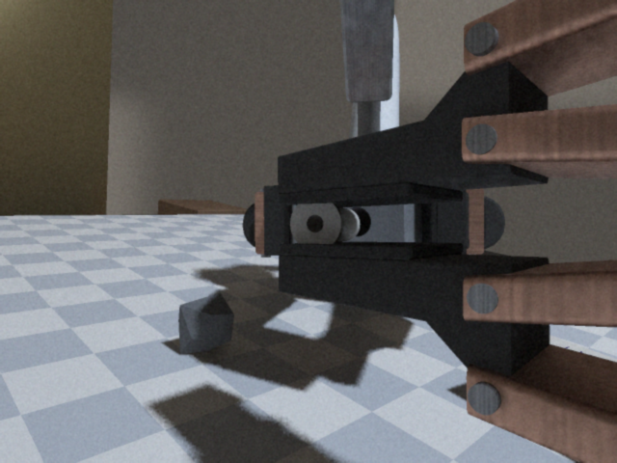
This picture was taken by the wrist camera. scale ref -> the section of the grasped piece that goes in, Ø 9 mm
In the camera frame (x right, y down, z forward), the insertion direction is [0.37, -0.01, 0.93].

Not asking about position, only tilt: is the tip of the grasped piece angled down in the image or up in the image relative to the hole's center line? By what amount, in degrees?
0°
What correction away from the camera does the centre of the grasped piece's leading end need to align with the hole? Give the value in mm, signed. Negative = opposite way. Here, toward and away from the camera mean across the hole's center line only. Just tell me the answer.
1.3
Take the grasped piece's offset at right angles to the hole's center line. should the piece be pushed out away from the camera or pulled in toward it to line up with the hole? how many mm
pushed out away from the camera, 1.3 mm
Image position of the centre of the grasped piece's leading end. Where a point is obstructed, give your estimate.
(343, 224)
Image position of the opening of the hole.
(356, 222)
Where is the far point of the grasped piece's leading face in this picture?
(327, 223)
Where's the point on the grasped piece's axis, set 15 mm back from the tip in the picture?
(324, 224)
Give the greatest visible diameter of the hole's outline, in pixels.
30 px
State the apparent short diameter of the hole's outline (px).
29 px
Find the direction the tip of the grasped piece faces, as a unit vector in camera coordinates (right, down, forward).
[0.37, -0.01, 0.93]
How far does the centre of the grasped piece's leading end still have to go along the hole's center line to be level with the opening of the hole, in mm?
17.4 mm
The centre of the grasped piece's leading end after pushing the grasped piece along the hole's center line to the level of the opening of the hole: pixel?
(360, 225)
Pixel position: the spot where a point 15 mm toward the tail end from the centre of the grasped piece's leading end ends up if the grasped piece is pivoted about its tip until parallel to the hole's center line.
(324, 224)
